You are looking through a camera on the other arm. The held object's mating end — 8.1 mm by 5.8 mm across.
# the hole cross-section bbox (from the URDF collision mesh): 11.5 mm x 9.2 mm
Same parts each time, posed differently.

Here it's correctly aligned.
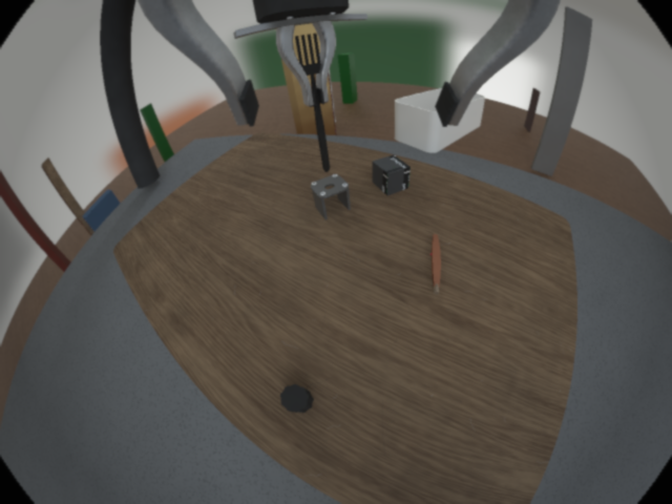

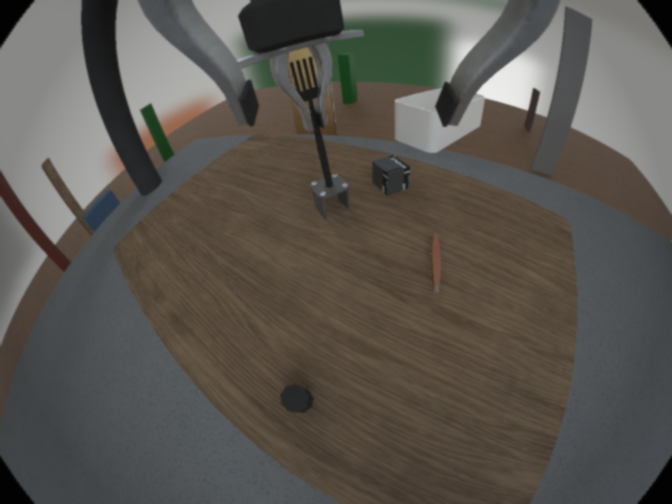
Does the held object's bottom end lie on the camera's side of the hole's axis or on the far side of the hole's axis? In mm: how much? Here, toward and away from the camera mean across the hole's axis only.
1 mm to the camera's side
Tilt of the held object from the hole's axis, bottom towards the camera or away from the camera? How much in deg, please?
5.7° away
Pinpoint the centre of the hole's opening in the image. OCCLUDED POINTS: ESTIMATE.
[329, 186]
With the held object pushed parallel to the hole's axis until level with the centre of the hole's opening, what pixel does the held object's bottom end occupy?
[329, 187]
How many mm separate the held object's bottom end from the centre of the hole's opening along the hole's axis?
0 mm

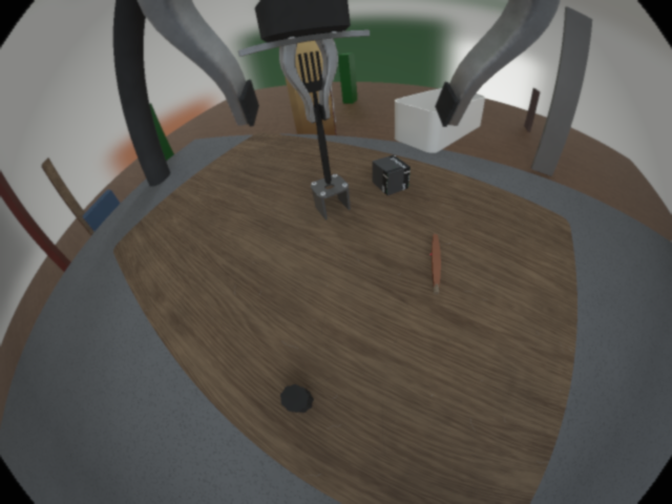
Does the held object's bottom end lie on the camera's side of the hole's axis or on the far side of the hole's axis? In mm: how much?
1 mm to the far side
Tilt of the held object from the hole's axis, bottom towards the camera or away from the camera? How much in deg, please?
0.0°
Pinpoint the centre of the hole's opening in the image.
[329, 186]
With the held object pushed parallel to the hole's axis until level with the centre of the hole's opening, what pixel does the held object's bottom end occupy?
[329, 186]
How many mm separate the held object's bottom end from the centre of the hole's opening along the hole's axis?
4 mm

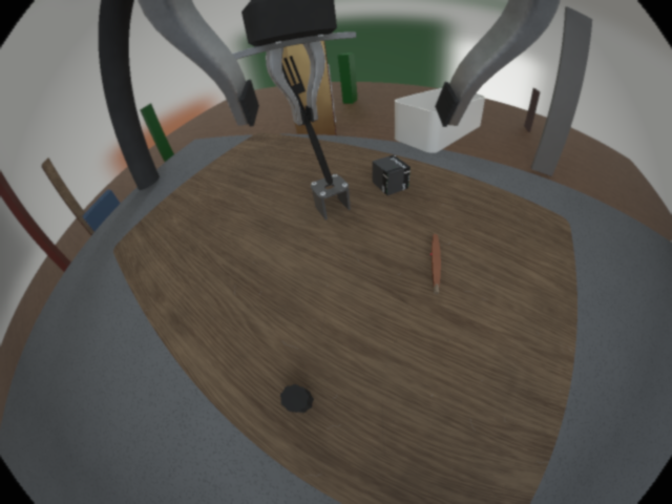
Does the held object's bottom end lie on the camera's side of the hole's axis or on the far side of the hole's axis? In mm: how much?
1 mm to the camera's side
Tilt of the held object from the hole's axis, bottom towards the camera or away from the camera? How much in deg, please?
4.2° towards
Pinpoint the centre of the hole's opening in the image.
[329, 186]
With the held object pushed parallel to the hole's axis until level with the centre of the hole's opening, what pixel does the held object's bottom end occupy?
[331, 186]
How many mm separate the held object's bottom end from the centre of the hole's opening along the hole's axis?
4 mm

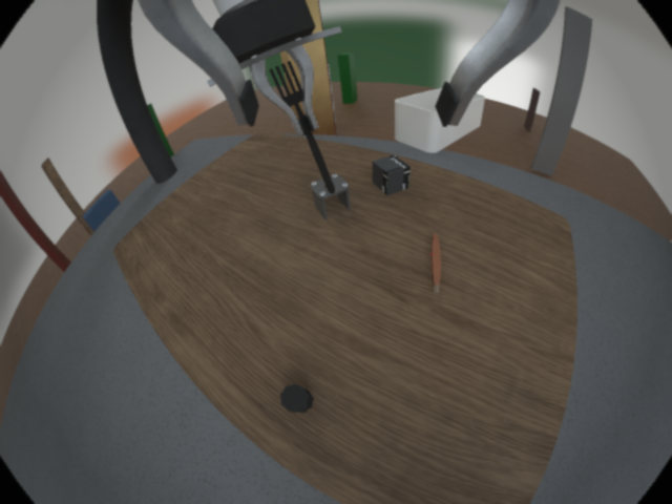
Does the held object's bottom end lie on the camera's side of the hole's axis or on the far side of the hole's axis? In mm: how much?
13 mm to the camera's side
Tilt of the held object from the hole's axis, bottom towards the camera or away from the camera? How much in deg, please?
0.5° away
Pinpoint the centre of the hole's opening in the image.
[329, 186]
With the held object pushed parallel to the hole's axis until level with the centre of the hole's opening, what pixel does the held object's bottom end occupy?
[332, 192]
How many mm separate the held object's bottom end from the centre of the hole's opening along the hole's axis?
1 mm

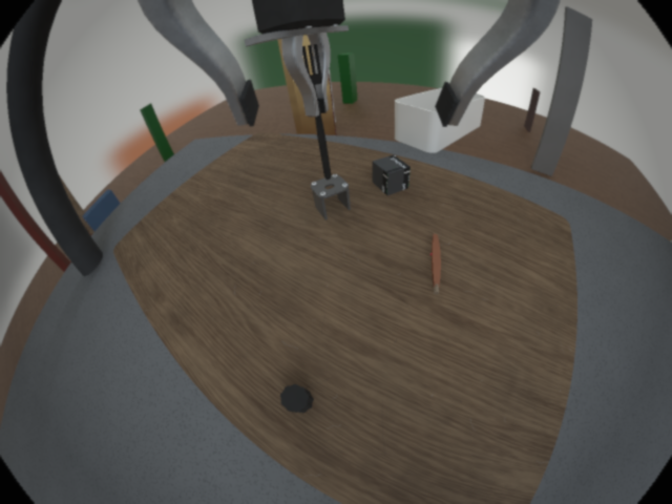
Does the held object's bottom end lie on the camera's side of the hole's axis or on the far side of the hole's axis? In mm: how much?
0 mm
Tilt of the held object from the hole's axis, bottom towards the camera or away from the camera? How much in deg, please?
0.1° away
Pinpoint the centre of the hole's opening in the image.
[329, 186]
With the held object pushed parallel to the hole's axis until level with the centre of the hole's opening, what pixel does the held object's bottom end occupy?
[329, 186]
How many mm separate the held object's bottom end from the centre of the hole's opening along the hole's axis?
10 mm

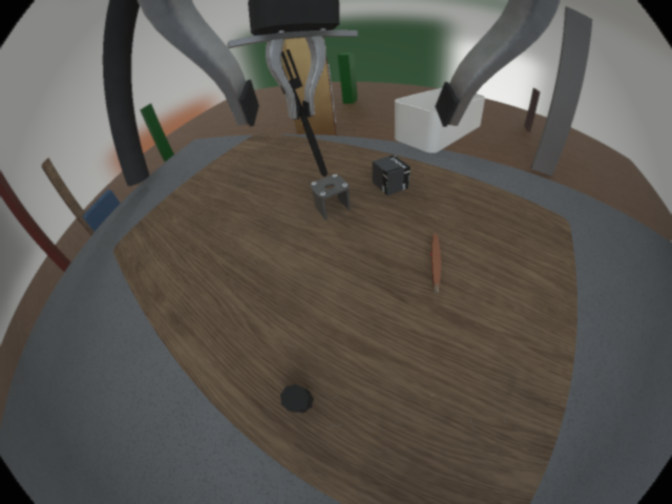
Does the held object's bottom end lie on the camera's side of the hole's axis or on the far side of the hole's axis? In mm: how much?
8 mm to the far side
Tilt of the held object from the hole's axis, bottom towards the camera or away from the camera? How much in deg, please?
3.9° away
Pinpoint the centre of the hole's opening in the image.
[329, 186]
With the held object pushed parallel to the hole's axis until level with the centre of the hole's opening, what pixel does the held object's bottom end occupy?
[326, 183]
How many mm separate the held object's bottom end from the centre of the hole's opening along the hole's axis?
10 mm

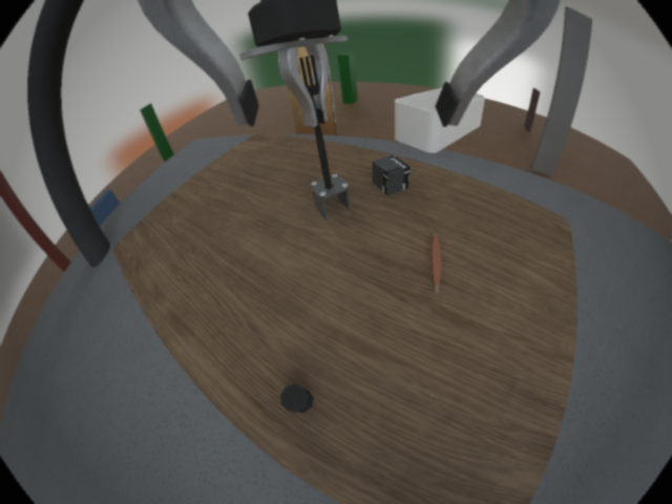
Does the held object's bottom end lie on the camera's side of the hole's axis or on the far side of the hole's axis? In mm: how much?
5 mm to the camera's side
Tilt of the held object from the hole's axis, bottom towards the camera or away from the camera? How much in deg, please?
3.1° towards
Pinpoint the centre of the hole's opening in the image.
[329, 186]
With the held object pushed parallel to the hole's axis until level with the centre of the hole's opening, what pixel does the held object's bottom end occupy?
[329, 189]
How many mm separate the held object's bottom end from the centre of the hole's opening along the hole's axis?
0 mm
